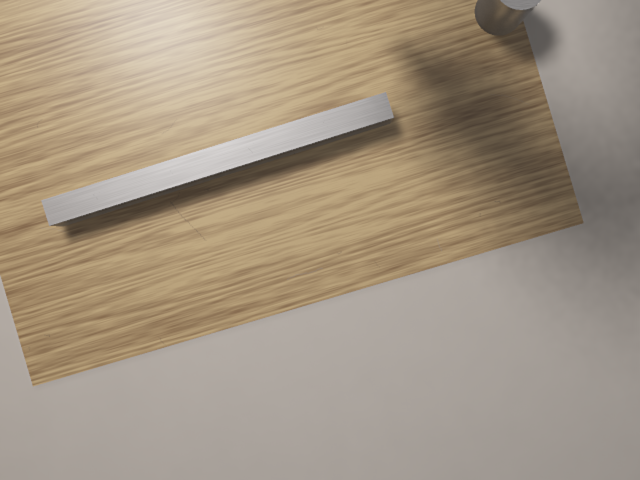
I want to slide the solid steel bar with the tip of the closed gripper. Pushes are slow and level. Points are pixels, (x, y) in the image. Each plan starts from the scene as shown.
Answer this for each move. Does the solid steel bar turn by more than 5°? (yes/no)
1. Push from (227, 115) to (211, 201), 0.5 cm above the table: no
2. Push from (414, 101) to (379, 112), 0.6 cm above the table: no
